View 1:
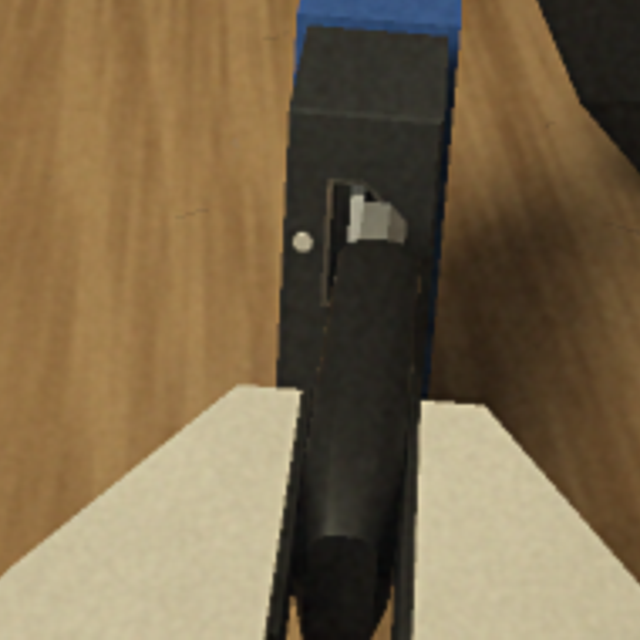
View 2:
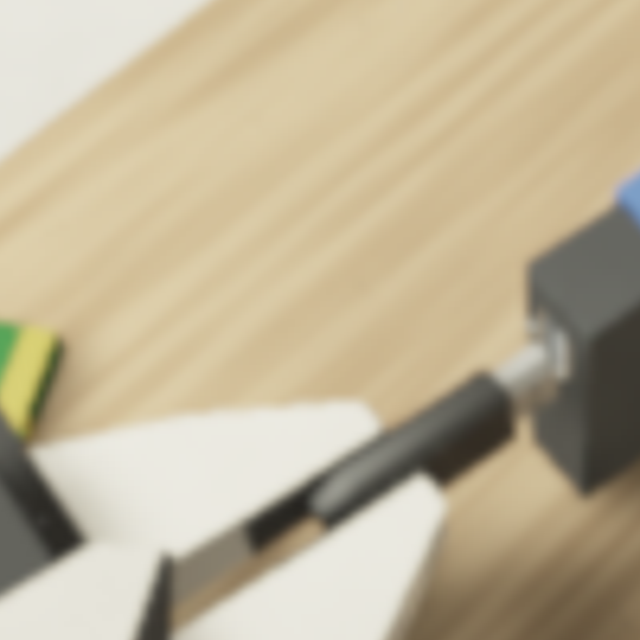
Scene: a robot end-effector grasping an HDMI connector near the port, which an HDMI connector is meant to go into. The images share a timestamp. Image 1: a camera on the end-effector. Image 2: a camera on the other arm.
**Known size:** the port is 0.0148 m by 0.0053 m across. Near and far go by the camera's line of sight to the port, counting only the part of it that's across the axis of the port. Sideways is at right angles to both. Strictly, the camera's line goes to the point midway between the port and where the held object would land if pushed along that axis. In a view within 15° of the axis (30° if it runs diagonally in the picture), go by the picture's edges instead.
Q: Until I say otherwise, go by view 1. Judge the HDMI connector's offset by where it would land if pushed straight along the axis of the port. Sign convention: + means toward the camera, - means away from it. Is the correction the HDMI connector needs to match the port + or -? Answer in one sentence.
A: The correction is -.
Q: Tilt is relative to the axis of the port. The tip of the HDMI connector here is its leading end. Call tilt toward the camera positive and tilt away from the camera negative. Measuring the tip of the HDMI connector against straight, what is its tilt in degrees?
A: +2.2°
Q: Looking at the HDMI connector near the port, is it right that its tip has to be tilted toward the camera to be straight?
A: No
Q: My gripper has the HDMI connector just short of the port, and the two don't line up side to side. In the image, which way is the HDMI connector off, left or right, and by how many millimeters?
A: Right, 3.0 mm
